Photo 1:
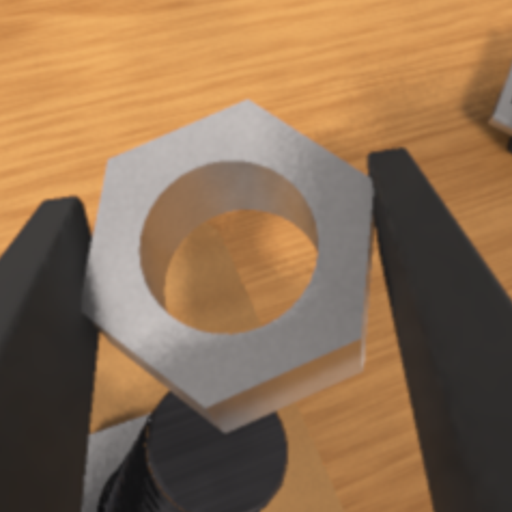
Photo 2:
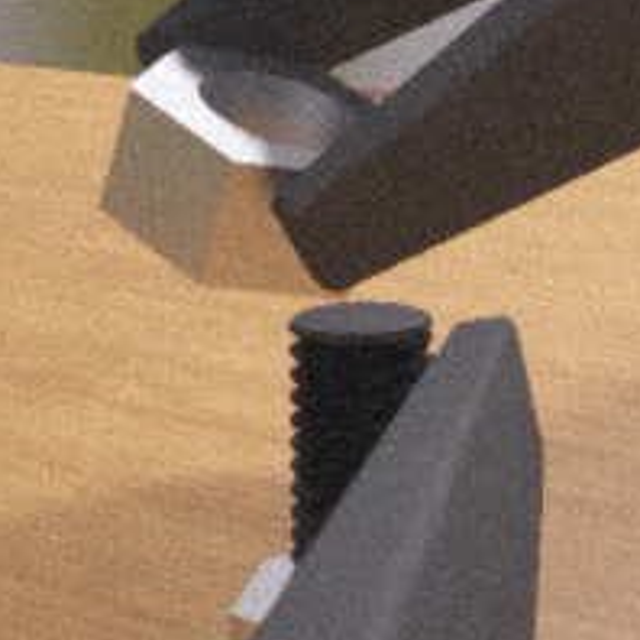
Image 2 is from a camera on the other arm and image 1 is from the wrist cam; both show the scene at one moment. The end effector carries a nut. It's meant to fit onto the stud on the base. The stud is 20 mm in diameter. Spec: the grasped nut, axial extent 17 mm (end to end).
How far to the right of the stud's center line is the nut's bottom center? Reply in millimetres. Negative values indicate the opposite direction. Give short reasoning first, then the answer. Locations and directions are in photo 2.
Bottom at (245, 227), stud at (361, 316)
Gap along the axis ≈ 13.7 mm
Pushed straight on, it lands at (247, 332)
Its miss has a component of 114.5 px to the left
Scale that way ≈ 7.74 px/mm
Offset = 114.5 / 7.74 = 14.8 mm
Final answer: -14.8
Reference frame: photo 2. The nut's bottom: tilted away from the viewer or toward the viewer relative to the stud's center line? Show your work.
If it were straight, the nut would be seen about 79° from end-on
It's seen about 63° from end-on
Its top leans 79 - 63 = 16° toward the viewer, so its bottom points away from the viewer
Final answer: Away
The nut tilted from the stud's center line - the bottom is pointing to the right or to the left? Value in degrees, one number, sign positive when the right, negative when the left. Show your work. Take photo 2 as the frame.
Bottom at (245, 227)
10 mm back along its center line: (266, 158)
If it were straight, that would be at (244, 149)
The difference has a component of 22.6 px to the right
At about 8.15 px/mm, that's 22.6 / 8.15 = 2.8 mm
Its top leans asin(2.8 / 10) = 16° that way, so its bottom points to the left
Final answer: -16
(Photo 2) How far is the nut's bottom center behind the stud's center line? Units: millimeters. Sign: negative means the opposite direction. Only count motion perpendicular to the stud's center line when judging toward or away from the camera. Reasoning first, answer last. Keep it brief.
Photo 2: bottom at (245, 227), stud at (361, 316)
Photo 1: bottom at (244, 286), stud at (219, 444)
Let g be the gap along the axis, d the offset away from photo 2's camera, and s the offset to the right in photo 2
s ≈ -14.8 mm
In photo 2 it looks 11.6 mm out along the axis: 0.97 g + 0.24 d + 0.01 s = 11.6
In photo 1 it looks -9.9 mm across the axis (right is positive): 0.97 d + 0.24 s = -9.9
Solving: g = 13.7 mm, d = -6.5 mm
Final answer: -6.5
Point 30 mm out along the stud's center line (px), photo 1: (284, 361)
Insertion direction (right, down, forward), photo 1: [-0.25, 0.54, 0.80]
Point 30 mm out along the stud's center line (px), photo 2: (360, 94)
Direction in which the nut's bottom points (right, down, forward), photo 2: [-0.35, 0.87, 0.35]
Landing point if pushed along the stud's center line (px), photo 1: (219, 327)
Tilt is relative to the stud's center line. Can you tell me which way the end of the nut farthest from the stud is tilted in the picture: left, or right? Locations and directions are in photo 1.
Left
